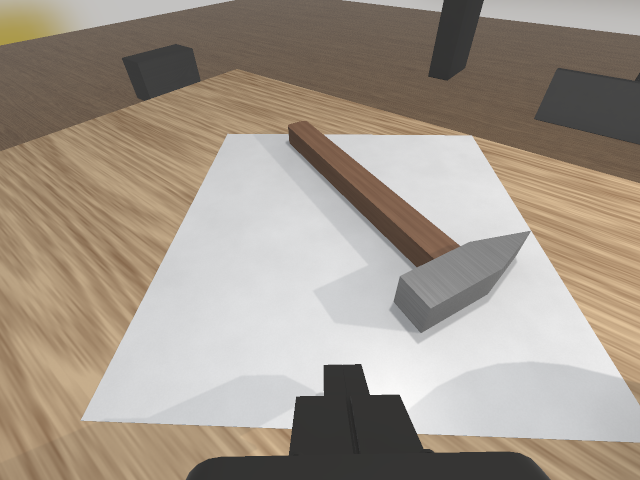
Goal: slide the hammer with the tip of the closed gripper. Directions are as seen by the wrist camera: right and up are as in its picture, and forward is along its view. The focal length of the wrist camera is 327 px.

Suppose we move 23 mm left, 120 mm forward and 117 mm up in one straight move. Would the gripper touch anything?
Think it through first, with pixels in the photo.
Path of the gripper's tip: [342, 375] to [306, 181]
Height above the table: 15 mm to 15 mm
Nothing is in the way.
Answer: No

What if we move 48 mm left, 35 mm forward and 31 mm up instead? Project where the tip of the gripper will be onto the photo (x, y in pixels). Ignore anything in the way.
[258, 300]
